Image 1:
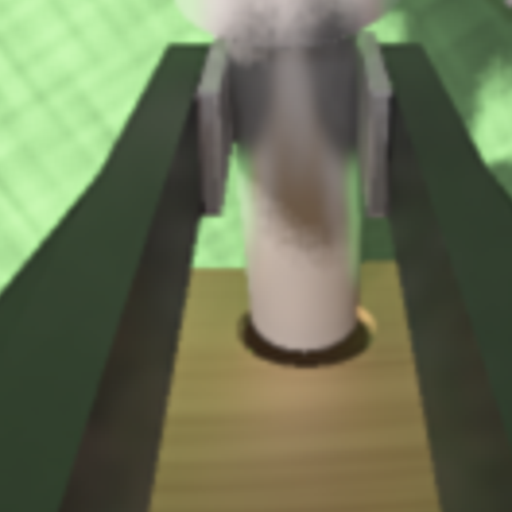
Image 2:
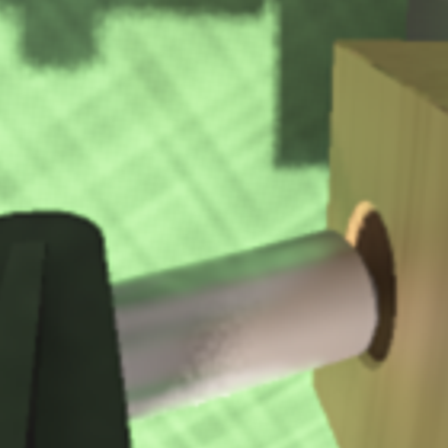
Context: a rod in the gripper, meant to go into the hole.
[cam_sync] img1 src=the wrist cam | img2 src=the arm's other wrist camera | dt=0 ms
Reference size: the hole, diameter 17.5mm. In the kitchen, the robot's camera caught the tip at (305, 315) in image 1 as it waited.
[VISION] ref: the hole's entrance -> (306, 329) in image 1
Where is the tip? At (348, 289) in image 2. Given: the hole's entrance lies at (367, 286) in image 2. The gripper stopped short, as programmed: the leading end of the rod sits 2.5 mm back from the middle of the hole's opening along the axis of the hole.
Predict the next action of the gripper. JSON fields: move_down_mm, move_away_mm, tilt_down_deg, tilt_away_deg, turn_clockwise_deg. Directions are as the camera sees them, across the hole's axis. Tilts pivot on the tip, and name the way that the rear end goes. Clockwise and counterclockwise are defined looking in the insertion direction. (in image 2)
{"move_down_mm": -0.3, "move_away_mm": 0.3, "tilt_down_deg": -11, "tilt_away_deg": 14, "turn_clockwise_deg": 0}
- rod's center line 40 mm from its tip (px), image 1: (293, 78)
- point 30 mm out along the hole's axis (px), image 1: (307, 128)
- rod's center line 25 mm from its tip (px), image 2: (145, 345)
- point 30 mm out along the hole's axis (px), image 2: (107, 299)
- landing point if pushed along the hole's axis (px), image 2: (368, 288)
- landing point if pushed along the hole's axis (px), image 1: (305, 330)
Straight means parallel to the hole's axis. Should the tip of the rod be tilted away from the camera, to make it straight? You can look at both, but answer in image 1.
No
